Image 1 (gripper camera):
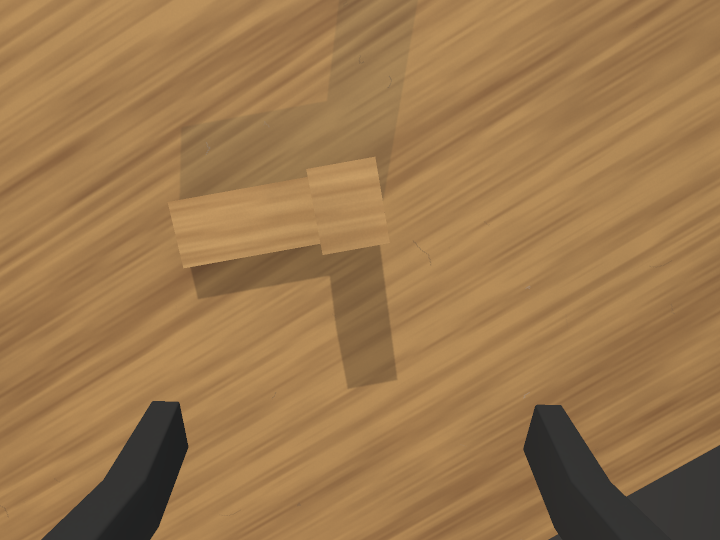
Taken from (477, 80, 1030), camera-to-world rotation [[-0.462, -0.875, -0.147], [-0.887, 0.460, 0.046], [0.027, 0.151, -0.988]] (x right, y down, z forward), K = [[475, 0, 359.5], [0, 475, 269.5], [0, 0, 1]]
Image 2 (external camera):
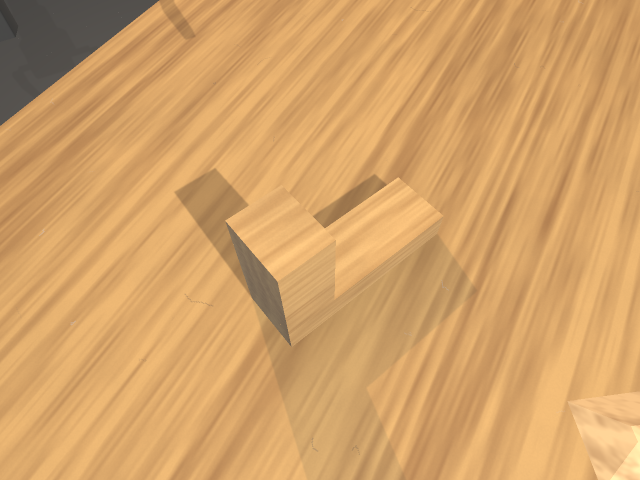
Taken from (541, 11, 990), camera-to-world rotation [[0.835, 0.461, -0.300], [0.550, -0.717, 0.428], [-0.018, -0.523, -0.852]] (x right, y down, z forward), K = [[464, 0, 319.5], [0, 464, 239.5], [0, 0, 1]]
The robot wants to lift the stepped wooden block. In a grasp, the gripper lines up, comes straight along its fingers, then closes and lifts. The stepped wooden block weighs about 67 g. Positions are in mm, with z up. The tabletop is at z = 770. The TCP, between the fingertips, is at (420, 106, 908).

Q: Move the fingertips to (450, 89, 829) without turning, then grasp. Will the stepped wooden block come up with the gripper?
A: No
